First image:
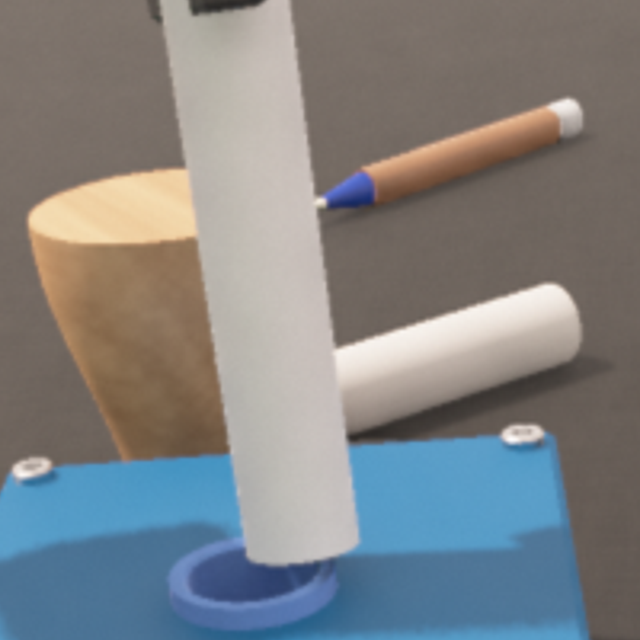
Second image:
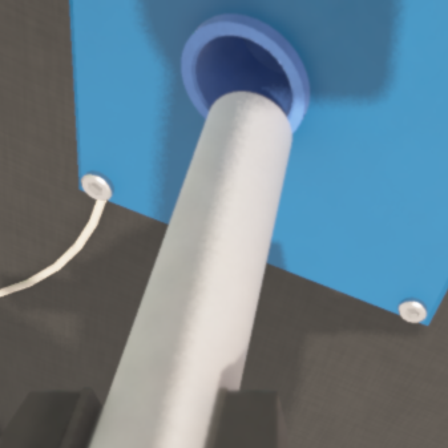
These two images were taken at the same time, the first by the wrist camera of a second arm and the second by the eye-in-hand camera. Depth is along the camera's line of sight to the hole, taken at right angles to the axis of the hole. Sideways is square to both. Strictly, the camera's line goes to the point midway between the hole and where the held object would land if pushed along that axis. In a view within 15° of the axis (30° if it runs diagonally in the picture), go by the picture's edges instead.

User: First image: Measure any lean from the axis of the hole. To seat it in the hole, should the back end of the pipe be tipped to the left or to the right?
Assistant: right

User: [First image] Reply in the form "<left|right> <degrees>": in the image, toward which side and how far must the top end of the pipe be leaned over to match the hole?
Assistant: right 1.9
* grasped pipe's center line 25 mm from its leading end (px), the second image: (227, 210)
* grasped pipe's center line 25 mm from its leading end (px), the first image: (277, 369)
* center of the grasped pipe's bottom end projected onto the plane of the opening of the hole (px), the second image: (252, 126)
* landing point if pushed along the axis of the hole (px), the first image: (304, 558)
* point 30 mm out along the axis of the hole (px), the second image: (179, 179)

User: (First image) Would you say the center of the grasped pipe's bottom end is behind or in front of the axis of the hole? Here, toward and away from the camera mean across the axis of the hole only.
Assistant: behind

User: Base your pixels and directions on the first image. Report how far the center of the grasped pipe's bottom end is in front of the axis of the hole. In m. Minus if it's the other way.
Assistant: -0.0022
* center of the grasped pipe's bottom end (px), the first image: (303, 547)
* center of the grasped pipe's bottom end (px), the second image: (250, 131)
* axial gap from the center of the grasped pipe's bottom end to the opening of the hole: 0.0016 m
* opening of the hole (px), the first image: (251, 570)

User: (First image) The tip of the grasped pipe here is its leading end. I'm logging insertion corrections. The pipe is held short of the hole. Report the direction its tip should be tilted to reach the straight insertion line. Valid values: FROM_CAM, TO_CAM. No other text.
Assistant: FROM_CAM

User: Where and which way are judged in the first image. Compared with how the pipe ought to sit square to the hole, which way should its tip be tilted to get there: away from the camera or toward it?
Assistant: Away from the camera

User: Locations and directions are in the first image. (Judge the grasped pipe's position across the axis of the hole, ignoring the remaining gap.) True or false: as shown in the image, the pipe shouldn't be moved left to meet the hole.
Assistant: False

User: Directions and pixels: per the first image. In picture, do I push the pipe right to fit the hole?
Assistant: No
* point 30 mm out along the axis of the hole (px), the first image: (225, 364)
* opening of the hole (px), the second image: (243, 87)
